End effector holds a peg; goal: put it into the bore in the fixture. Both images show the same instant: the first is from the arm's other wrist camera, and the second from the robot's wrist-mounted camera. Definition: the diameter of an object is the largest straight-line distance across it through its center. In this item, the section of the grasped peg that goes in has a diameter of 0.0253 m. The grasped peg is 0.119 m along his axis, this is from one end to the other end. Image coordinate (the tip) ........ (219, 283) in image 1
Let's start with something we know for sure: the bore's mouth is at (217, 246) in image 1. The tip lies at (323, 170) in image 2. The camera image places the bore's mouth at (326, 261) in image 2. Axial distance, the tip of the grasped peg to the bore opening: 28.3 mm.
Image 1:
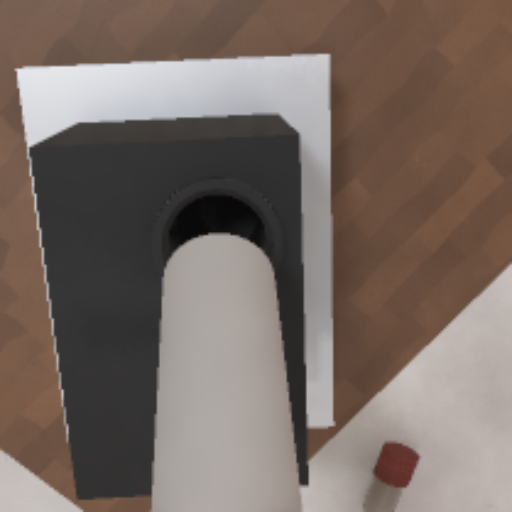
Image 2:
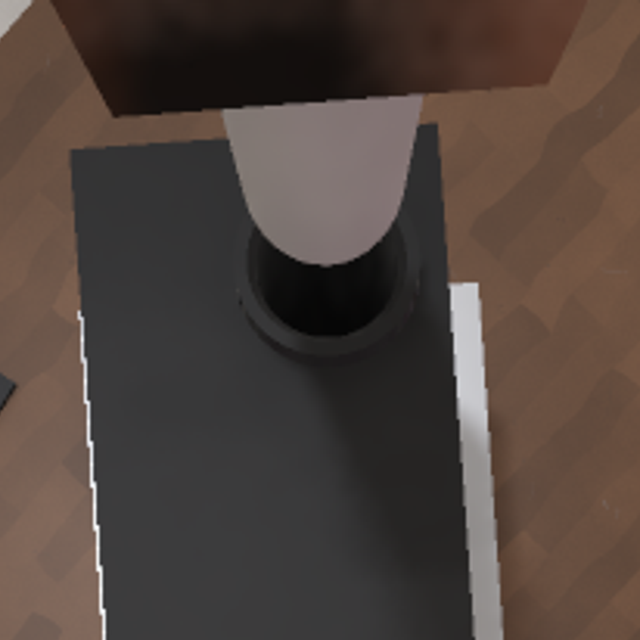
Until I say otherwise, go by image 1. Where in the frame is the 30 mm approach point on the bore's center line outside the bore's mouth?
(218, 273)

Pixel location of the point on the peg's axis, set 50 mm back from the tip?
(224, 431)

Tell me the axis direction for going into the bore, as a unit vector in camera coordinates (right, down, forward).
[-0.05, -0.38, 0.92]

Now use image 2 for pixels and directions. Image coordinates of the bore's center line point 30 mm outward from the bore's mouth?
(321, 145)

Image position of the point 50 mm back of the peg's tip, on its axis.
(319, 36)

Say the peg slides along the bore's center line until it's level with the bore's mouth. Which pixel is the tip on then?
(328, 276)

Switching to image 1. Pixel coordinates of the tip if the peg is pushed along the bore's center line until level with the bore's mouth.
(218, 257)

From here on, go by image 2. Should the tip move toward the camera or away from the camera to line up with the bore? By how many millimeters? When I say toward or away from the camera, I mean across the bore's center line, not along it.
Away, 2.7 mm

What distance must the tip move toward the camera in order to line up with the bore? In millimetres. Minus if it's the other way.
-2.7

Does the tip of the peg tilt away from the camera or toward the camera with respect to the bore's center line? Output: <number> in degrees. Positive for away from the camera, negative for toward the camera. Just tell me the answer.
19

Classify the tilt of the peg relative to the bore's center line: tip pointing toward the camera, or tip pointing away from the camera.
Away

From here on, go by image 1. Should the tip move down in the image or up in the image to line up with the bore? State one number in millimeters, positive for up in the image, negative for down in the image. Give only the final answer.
2.7

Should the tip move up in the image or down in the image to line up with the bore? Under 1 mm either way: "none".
Up
